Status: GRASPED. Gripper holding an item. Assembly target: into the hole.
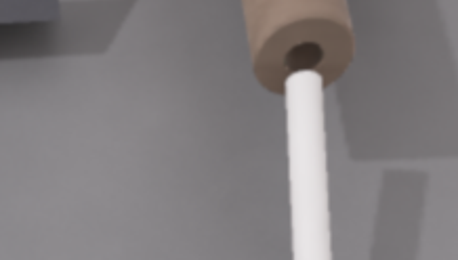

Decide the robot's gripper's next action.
Tilt the item's rear end 7.0° right and 11.7° toward the camera, pivoting on its tip. Shift the item 0.7 mm right and 1.9 mm toward the camera. Then slide it straight in.
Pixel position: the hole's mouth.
(304, 58)
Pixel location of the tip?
(303, 82)
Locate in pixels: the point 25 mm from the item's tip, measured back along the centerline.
(311, 237)
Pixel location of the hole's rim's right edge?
(323, 52)
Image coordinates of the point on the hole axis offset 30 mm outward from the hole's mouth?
(335, 217)
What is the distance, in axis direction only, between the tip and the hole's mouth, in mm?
2.6 mm
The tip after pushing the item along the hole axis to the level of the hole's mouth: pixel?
(301, 69)
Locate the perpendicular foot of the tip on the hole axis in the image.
(306, 71)
